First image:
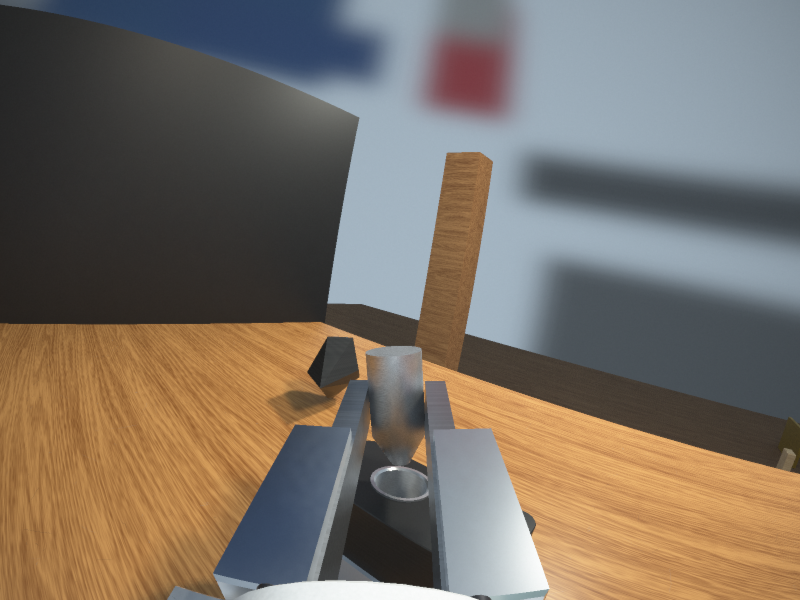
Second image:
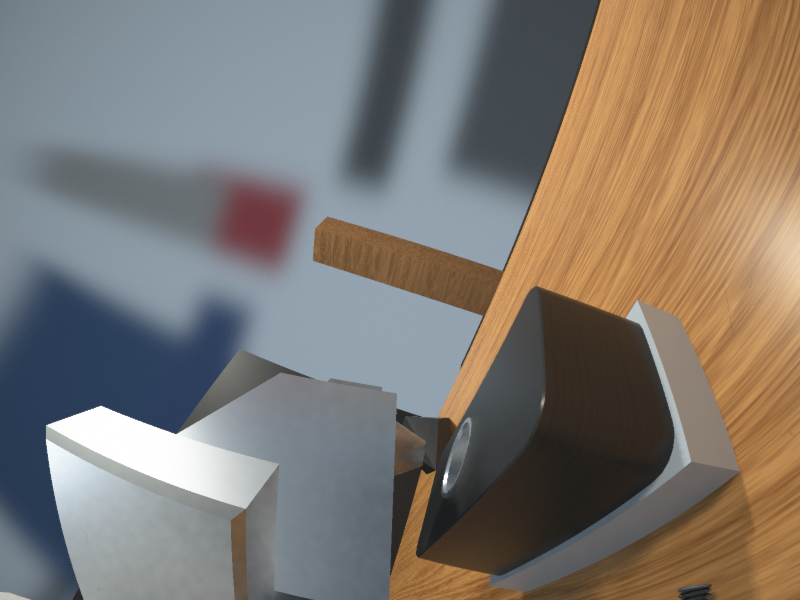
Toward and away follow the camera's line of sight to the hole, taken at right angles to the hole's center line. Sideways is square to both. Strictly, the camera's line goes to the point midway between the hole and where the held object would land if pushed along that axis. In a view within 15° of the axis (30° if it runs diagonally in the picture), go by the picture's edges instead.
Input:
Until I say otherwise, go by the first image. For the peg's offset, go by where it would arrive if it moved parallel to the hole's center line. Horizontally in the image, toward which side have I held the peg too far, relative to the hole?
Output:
The left.

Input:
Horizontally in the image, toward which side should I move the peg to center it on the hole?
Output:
The right.

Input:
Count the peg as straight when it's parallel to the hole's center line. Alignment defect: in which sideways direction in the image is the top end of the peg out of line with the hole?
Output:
Left

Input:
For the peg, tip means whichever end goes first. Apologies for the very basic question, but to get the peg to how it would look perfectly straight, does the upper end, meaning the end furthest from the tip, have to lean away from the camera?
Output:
No
